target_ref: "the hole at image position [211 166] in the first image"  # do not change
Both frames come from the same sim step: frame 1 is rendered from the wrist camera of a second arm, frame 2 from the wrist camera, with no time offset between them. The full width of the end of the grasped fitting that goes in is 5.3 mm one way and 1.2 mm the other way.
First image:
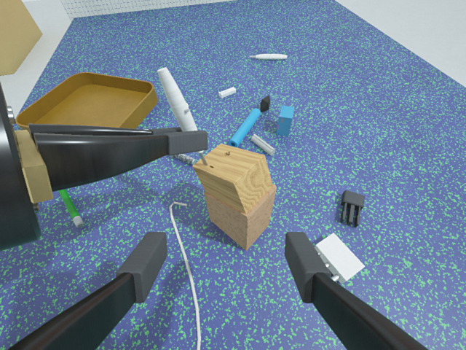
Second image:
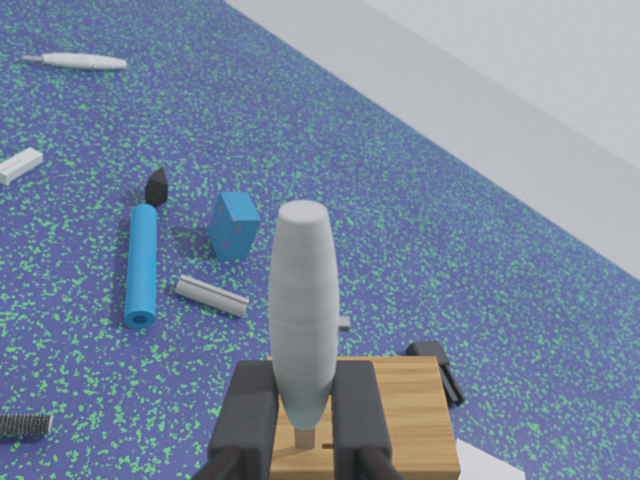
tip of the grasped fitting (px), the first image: [205, 164]
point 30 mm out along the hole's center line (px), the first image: [196, 133]
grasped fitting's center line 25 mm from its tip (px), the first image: [193, 138]
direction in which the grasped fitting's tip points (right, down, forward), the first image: [0.29, 0.75, 0.60]
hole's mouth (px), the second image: [332, 446]
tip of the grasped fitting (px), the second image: [304, 446]
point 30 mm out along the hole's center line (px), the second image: [334, 377]
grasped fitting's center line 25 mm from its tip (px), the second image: [304, 390]
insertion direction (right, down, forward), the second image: [0.00, 0.77, 0.64]
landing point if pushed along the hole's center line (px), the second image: [304, 447]
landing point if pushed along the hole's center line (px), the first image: [205, 164]
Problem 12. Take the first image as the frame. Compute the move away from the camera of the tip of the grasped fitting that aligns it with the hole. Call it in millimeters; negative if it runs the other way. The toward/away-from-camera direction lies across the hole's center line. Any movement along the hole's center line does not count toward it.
-6.0
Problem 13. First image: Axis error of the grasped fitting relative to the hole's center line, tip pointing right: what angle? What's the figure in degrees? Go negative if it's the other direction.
0
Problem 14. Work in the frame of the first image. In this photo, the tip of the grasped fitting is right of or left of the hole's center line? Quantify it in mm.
3.3 mm left
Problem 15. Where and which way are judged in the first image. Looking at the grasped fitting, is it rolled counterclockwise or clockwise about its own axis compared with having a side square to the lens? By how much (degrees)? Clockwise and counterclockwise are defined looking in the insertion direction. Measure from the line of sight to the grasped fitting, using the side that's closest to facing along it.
Can't tell exactly from this view: probably between 22° clockwise and 42° counterclockwise. I'd look again from closer, or from another side.
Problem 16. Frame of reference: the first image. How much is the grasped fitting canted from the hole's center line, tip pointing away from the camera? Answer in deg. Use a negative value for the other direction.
1
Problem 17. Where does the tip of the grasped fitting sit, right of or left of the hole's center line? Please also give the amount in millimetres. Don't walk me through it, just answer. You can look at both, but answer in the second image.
6.9 mm left
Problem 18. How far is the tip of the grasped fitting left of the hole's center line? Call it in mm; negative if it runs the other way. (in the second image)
6.9
